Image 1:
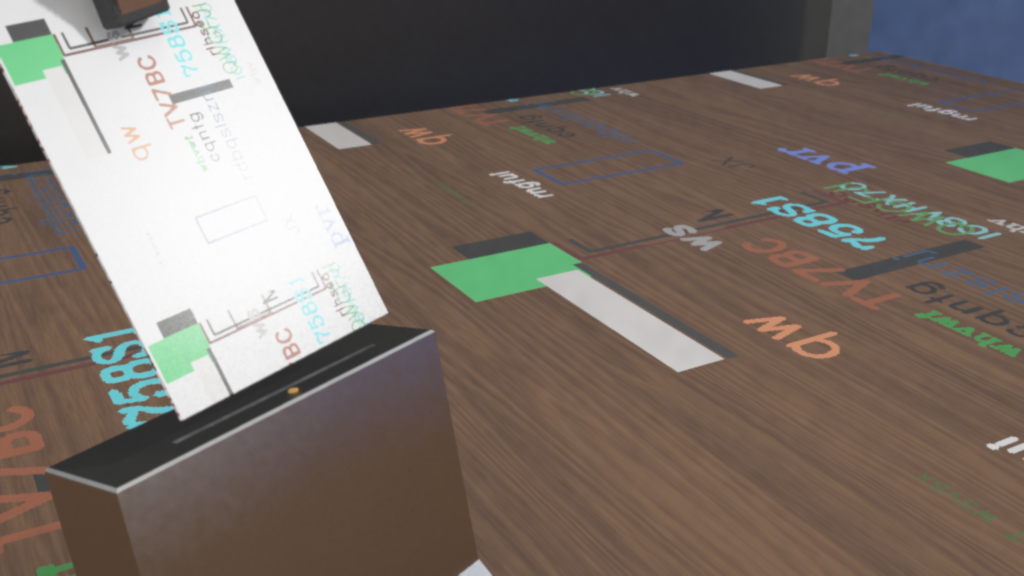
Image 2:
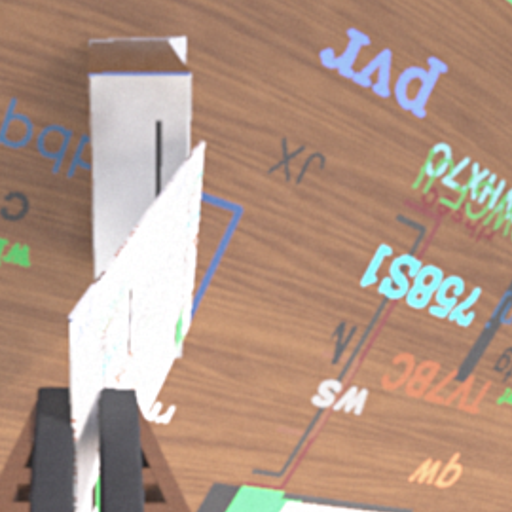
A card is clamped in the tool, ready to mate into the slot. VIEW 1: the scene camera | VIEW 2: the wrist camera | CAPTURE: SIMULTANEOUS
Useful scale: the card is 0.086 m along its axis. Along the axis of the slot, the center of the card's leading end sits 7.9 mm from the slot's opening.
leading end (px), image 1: (293, 362)
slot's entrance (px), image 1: (282, 389)
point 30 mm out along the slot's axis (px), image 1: (250, 253)
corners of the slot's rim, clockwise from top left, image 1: (175, 440), (368, 345), (373, 346), (179, 441)
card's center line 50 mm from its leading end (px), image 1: (180, 139)
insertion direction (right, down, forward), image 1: [0.16, 0.95, 0.27]
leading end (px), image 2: (194, 238)
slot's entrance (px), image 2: (157, 218)
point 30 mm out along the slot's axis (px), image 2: (167, 267)
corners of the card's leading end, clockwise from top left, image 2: (200, 146), (203, 146), (189, 321), (186, 320)
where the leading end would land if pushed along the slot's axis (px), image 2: (191, 227)
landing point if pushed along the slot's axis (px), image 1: (301, 398)
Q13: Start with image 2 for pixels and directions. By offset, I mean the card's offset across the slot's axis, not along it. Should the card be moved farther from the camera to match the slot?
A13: No
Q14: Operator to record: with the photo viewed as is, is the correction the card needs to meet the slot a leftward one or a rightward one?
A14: Leftward
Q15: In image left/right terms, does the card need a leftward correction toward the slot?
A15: Yes
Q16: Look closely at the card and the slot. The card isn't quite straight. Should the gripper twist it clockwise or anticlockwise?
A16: anticlockwise
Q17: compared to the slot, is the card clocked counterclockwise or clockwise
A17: clockwise
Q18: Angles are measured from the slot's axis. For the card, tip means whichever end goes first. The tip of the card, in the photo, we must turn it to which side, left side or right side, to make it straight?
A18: left
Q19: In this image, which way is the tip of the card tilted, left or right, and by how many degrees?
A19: Right, 19.9 degrees
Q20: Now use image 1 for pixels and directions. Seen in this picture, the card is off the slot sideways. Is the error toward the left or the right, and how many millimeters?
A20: Toward the right, 3 mm
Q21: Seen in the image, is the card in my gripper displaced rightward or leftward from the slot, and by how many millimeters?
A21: Rightward, 3 mm
